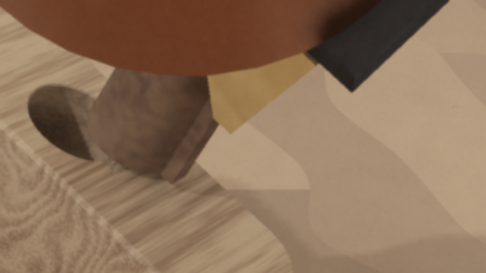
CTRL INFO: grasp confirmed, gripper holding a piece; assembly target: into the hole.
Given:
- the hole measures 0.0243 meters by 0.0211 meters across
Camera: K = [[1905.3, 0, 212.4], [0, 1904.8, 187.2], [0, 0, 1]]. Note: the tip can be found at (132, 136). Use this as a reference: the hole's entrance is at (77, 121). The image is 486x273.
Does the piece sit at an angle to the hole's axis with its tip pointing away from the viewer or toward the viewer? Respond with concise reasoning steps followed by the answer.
If it were straight, the piece would be seen about 55° from end-on
It's seen about 53° from end-on
Its rear end leans 55 - 53 = 2° toward the viewer, so its tip points away from the viewer
Answer: away
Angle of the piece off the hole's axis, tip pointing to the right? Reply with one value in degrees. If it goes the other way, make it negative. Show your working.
Tip at (132, 136)
10 mm back along its center line: (153, 101)
If it were straight, that would be at (154, 100)
The difference has a component of 0.0 px to the left
At about 5.08 px/mm, that's 0.0 / 5.08 = 0.0 mm
Its rear end leans asin(0.0 / 10) = 0° that way
Answer: 0
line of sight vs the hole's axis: 54°
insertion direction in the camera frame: [-0.45, 0.68, 0.57]
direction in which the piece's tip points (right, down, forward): [-0.44, 0.66, 0.60]
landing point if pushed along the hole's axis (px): (128, 142)
